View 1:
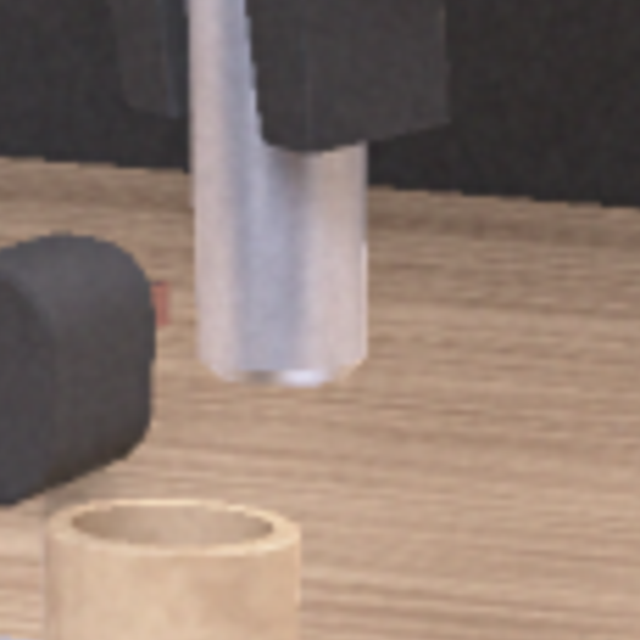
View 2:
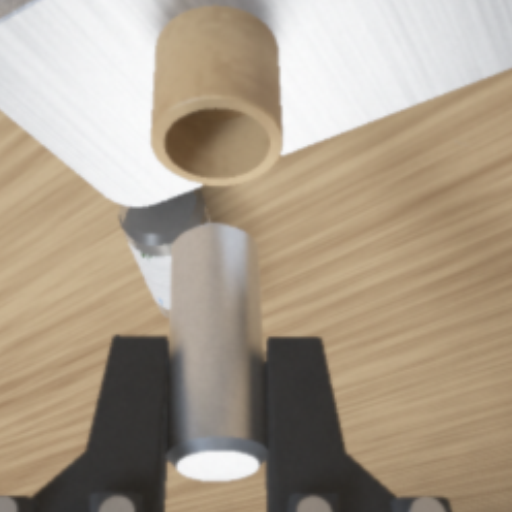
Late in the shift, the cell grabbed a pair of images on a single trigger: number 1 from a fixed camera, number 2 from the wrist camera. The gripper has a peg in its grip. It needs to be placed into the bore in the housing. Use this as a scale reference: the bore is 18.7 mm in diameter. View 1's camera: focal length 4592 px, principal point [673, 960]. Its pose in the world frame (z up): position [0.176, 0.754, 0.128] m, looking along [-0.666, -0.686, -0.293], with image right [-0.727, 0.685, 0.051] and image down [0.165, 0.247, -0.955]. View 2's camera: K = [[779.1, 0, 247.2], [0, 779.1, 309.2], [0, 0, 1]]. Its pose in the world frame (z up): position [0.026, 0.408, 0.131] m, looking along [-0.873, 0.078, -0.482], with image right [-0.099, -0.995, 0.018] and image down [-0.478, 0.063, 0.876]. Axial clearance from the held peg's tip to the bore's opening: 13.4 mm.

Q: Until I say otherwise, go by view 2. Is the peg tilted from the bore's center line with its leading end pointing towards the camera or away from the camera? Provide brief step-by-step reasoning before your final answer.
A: Leading end at [214, 244]
30 mm back along its center line: [217, 395]
If it were straight, that would be at [214, 399]
The difference has a component of 3.5 px towards the camera
At about 2.38 px/mm, that's 3.5 / 2.38 = 1.5 mm
Its tail end leans asin(1.5 / 30) = 3° that way, so its leading end points away from the camera
Answer: Away

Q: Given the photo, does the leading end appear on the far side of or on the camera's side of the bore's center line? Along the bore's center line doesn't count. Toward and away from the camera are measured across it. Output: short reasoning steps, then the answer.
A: View 2: leading end at [214, 244], bore at [217, 145]
View 1: leading end at [283, 372], bore at [172, 524]
Let g be the gap along the axis, d the offset away from view 2's camera, and s the offset to the right in view 2
s ≈ -0.4 mm
In view 2 it looks 17.5 mm out along the axis: 0.76 g + 0.65 d = 17.5
In view 1 it looks 9.9 mm across the axis (right is positive): 0.87 d - 0.5 s = 9.9
Solving: g = 13.5 mm, d = 11.1 mm
Answer: Far side
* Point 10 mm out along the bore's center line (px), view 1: [174, 416]
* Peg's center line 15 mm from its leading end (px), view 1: [279, 209]
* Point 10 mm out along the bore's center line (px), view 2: [217, 191]
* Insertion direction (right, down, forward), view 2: [-0.02, -0.88, 0.48]
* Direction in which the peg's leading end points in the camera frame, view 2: [-0.03, -0.85, 0.52]
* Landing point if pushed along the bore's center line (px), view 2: [215, 185]
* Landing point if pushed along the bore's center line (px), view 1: [279, 516]

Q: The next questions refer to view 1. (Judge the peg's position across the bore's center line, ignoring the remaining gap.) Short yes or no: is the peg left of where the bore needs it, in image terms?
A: No

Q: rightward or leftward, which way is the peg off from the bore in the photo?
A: rightward
